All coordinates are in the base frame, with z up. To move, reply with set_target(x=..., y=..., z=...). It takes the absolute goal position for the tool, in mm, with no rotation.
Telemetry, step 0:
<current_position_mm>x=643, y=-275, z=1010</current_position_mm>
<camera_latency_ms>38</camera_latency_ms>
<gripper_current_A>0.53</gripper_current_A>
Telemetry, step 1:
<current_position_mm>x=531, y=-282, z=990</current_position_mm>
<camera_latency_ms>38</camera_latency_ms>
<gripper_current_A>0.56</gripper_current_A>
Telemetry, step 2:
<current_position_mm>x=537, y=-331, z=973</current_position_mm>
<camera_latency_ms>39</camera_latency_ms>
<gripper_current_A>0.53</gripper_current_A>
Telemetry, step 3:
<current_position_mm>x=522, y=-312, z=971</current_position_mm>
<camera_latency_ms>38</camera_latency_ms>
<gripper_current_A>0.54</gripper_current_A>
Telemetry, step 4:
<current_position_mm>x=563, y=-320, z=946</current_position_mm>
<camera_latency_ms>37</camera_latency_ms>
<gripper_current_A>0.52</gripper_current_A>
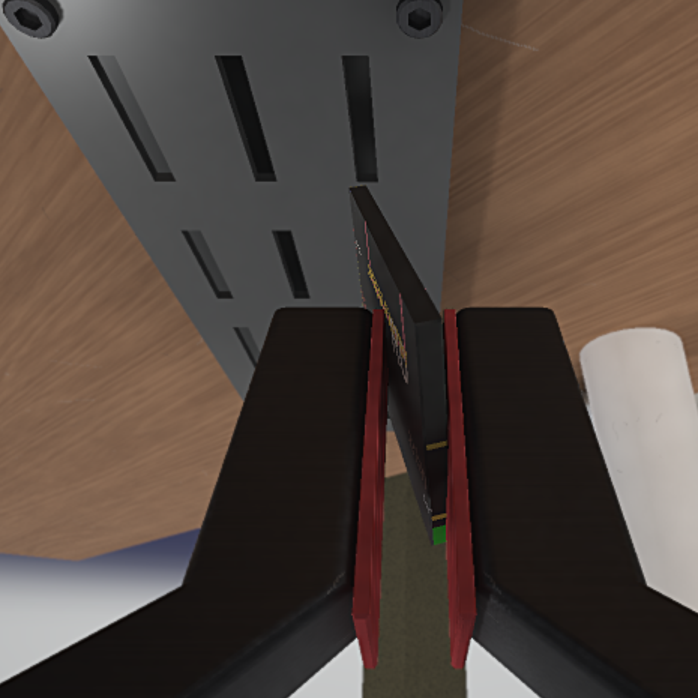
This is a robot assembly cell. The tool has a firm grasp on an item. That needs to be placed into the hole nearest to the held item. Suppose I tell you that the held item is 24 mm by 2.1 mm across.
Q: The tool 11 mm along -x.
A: set_target(x=552, y=-320, z=946)
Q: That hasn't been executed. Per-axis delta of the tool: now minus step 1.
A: x=32, y=-38, z=-44
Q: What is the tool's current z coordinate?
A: 946 mm
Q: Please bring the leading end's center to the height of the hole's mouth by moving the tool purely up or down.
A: set_target(x=563, y=-320, z=918)
